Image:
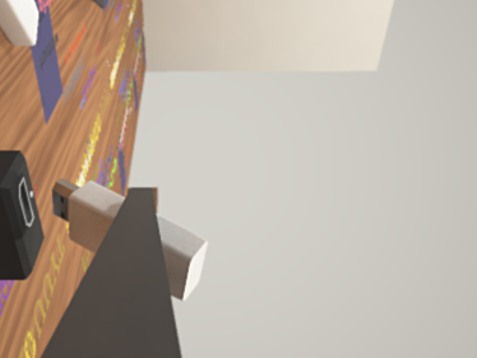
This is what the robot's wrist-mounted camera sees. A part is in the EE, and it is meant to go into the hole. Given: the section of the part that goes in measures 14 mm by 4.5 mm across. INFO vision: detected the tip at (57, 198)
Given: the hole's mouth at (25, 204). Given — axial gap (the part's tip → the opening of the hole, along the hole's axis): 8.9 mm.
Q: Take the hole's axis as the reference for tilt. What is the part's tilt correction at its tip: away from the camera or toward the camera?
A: The tip needs 21° toward the camera.
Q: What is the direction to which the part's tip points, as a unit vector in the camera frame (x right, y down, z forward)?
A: [-0.87, -0.39, 0.31]
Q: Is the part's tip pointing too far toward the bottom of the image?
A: No
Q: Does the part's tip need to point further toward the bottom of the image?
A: Yes
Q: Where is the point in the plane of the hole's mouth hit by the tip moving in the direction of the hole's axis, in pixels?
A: (28, 198)
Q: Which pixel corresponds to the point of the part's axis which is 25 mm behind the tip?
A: (121, 232)
